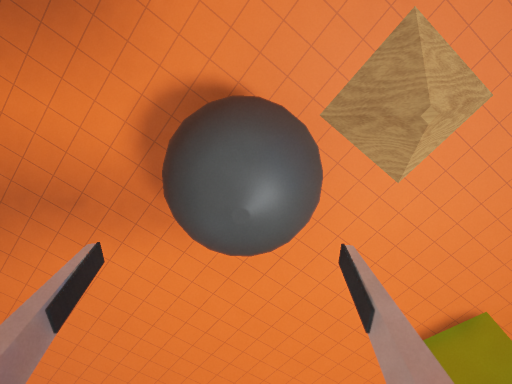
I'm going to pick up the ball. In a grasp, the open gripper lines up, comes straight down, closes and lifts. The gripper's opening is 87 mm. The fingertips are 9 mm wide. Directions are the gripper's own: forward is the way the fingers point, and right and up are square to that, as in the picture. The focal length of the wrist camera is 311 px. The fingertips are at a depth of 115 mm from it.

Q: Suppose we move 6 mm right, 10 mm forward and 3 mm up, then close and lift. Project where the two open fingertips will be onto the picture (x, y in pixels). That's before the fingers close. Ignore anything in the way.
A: [128, 229] and [349, 231]

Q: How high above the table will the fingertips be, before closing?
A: 26 mm

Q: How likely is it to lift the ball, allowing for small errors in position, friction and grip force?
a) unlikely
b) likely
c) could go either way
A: a

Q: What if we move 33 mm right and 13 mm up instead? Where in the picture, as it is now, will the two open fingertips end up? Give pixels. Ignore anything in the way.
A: [189, 222] and [435, 223]
